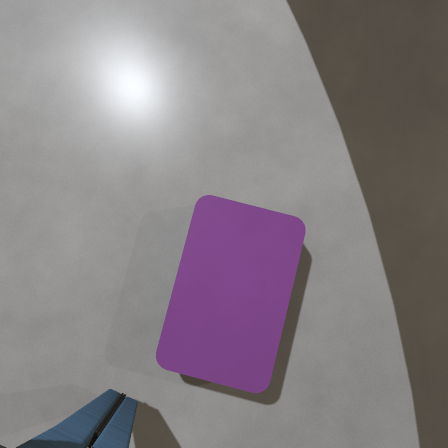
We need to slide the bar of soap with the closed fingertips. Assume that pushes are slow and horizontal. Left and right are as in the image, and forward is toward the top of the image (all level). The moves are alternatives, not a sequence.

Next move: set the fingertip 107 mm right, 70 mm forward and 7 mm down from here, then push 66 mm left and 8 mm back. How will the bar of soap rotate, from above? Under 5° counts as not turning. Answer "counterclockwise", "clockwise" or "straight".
counterclockwise

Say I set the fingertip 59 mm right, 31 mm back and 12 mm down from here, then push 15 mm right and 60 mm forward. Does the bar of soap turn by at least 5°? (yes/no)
yes

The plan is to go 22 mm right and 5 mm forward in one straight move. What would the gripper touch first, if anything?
Nothing

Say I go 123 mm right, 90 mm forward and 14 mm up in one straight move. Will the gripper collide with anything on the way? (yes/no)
yes

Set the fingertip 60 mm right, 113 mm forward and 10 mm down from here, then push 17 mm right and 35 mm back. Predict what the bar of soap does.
It slides, and turns clockwise by about 20° (seen from above).

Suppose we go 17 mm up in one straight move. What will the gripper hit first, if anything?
Nothing

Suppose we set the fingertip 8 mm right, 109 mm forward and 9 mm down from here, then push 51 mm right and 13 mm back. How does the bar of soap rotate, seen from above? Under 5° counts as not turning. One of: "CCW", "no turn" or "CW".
CW

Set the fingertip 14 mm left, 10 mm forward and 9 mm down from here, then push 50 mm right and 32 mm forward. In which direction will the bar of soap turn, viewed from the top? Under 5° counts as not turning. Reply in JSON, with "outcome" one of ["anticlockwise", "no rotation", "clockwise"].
{"outcome": "anticlockwise"}

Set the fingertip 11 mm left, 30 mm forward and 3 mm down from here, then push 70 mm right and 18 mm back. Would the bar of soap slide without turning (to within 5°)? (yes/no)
no

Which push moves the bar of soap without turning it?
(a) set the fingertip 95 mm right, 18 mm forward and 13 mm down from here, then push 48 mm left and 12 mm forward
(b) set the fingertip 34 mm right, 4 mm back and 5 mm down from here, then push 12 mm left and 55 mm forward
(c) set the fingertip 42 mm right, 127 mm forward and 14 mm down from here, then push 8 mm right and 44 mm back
(c)

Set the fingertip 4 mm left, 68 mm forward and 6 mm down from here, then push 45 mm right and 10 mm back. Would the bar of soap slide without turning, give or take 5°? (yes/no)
yes

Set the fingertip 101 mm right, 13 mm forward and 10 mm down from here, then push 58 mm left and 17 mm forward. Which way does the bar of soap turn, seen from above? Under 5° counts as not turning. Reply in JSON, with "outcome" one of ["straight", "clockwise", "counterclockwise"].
{"outcome": "clockwise"}

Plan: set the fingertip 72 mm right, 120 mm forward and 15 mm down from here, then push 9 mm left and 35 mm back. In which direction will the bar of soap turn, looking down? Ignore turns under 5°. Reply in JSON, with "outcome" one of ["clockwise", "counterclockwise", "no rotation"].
{"outcome": "no rotation"}

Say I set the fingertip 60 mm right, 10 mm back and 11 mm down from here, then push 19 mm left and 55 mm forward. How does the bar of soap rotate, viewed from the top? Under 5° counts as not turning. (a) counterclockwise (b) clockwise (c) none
b

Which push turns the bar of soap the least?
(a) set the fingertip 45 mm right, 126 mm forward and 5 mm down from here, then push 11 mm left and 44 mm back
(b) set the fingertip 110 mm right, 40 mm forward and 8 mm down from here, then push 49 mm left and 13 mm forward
(b)
